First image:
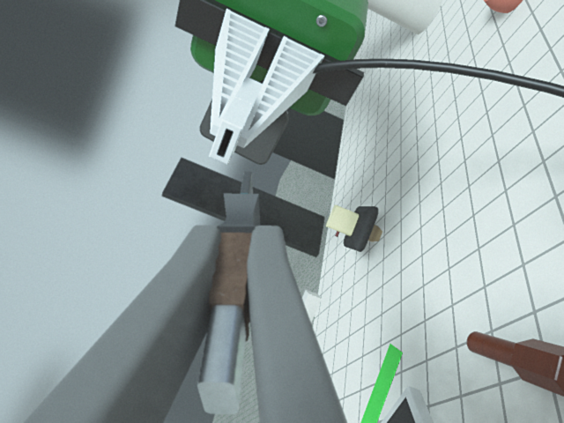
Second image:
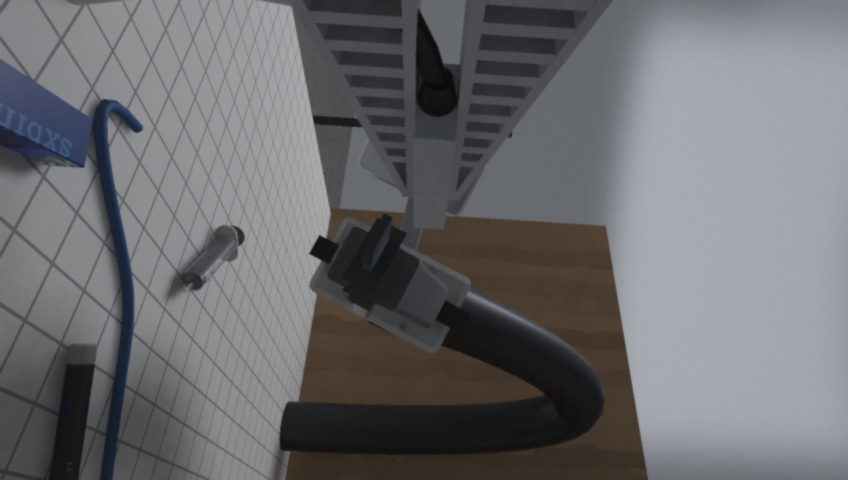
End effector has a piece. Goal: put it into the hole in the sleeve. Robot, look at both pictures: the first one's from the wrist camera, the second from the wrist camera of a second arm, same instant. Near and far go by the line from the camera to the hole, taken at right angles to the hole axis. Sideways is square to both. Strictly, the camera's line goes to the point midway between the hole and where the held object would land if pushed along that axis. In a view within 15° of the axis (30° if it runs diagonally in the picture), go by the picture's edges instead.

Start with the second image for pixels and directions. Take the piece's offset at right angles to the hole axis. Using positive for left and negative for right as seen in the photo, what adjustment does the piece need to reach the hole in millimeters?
-13.7 mm

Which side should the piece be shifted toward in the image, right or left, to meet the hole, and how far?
Right, 13.7 mm

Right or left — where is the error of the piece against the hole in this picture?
Left

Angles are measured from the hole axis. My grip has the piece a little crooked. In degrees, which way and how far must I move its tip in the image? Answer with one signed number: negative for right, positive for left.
7°

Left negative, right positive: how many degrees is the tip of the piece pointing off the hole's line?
7°

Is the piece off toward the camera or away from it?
toward

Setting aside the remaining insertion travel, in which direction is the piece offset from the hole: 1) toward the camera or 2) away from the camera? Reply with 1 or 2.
1

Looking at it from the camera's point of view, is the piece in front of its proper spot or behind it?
front
